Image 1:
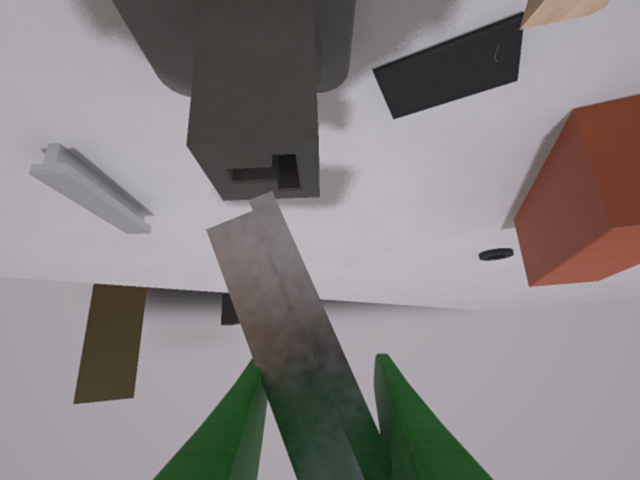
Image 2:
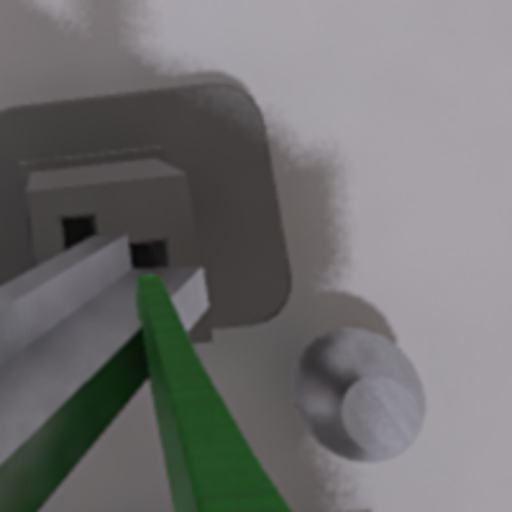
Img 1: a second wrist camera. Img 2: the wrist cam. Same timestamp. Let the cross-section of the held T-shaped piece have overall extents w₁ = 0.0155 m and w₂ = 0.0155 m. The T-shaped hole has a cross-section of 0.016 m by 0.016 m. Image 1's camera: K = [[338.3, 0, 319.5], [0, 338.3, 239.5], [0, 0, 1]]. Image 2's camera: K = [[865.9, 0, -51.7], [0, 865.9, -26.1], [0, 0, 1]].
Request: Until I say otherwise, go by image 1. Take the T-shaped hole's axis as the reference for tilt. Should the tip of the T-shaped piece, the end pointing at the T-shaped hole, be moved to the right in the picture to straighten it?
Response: Yes
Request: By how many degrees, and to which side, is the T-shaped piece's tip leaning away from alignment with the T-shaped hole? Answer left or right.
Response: 22 degrees, left
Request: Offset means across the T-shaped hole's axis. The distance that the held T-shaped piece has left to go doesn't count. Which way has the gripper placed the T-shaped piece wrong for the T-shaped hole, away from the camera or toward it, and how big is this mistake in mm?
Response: Toward the camera, 1 mm.
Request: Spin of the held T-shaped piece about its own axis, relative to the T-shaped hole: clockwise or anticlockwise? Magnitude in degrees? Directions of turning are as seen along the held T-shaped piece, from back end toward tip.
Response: 0°
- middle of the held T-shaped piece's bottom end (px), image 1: (243, 219)
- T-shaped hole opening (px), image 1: (263, 175)
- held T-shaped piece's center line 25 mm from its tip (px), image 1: (287, 328)
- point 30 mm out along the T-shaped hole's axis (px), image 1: (261, 306)
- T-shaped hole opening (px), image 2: (117, 265)
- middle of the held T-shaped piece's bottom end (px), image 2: (152, 287)
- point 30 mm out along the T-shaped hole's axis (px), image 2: (138, 308)
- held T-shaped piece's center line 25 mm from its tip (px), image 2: (98, 334)
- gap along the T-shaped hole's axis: 0.011 m
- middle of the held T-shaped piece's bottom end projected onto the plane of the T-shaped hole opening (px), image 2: (143, 272)
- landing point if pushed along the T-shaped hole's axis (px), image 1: (245, 172)
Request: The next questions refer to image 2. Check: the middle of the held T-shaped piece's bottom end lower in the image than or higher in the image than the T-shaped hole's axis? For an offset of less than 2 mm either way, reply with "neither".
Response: neither
